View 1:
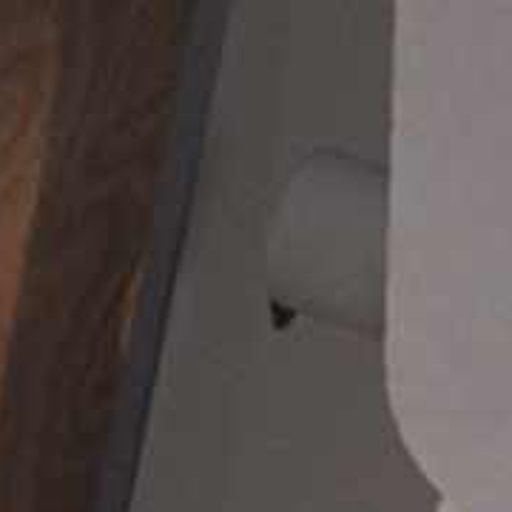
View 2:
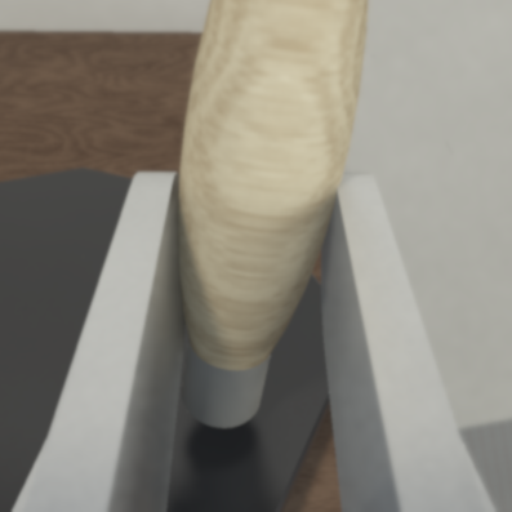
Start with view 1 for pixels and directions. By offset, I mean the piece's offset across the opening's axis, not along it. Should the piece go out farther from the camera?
Yes

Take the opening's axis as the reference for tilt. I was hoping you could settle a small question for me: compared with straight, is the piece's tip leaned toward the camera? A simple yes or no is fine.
No

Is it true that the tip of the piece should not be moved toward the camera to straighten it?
No

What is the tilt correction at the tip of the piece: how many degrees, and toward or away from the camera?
8° toward the camera

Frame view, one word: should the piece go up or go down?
down

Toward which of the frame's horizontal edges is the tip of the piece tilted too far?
Toward the top edge
